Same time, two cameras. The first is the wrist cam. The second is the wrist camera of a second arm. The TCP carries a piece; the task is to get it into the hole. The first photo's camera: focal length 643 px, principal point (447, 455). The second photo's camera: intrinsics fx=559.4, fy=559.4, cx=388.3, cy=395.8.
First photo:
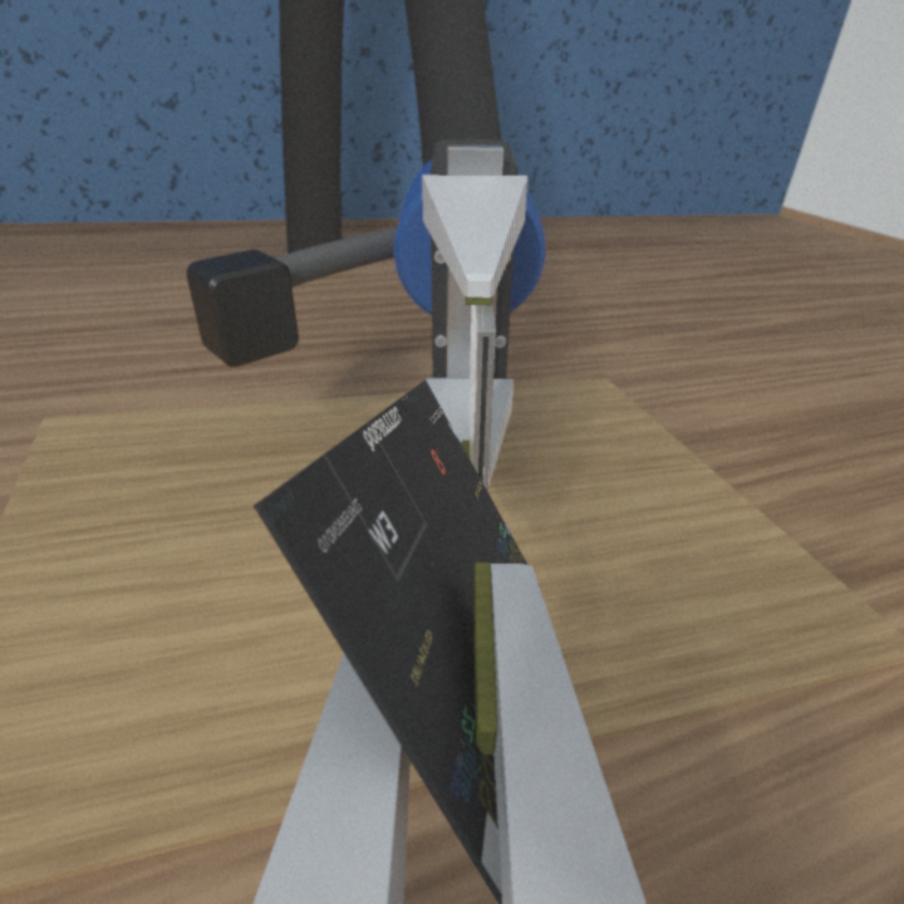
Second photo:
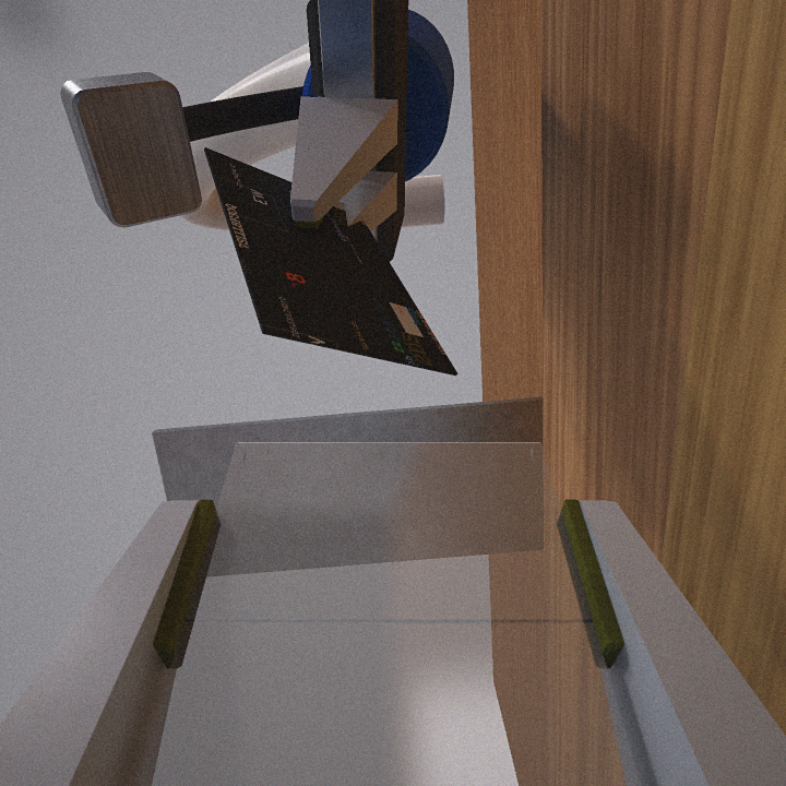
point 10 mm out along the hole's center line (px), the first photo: (483, 453)
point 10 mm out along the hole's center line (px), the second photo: (388, 414)

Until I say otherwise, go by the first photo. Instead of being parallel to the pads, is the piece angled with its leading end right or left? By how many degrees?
8 degrees right
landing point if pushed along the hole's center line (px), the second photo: (369, 446)
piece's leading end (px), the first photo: (482, 485)

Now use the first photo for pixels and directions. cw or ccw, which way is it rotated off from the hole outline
ccw

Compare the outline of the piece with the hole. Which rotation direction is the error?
Counterclockwise

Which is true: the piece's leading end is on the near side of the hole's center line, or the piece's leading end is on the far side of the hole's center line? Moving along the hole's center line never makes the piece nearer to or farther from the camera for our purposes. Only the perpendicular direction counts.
near side
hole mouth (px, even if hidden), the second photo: (388, 449)
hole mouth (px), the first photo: (482, 432)
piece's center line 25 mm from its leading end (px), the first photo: (470, 524)

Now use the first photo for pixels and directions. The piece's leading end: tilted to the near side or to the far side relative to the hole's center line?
far side

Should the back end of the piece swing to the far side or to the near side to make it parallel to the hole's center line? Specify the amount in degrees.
21 degrees to the far side
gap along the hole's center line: 29 mm
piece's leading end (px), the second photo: (372, 356)

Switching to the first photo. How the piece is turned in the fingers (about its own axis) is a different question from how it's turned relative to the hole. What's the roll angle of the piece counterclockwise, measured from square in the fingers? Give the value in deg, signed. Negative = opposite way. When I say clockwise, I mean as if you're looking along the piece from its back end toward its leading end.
+30

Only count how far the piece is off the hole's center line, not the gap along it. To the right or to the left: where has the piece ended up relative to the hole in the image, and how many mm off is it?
To the left, 1 mm

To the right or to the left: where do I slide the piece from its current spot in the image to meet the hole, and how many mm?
To the right, 1 mm
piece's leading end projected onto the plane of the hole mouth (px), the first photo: (479, 419)
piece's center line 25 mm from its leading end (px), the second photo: (340, 292)
